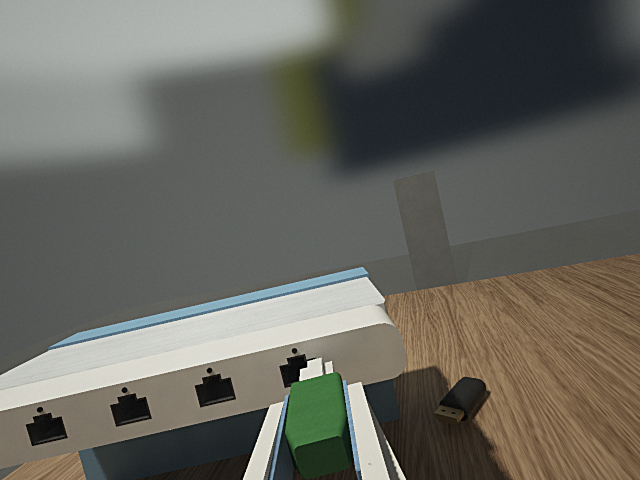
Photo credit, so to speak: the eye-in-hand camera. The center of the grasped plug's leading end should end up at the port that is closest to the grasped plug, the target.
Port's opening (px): (299, 372)
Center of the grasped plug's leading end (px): (318, 373)
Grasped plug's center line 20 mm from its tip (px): (319, 402)
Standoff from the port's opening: 2.4 mm
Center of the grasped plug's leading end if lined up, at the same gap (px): (299, 375)
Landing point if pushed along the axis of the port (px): (318, 370)
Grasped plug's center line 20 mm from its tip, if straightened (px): (318, 402)
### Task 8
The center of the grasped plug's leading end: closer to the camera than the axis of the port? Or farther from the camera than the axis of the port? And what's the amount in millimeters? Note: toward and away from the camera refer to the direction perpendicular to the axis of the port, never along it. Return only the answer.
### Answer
1.1 mm closer
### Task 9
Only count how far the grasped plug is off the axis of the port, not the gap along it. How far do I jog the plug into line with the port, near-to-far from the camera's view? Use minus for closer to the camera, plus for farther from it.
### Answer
+1.1 mm
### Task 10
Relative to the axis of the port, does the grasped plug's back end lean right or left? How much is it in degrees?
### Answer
1° right
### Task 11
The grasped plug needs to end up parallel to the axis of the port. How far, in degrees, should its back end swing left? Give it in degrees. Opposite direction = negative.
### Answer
+1
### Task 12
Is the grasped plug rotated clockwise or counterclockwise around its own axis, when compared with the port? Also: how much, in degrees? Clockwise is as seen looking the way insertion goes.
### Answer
1° counterclockwise
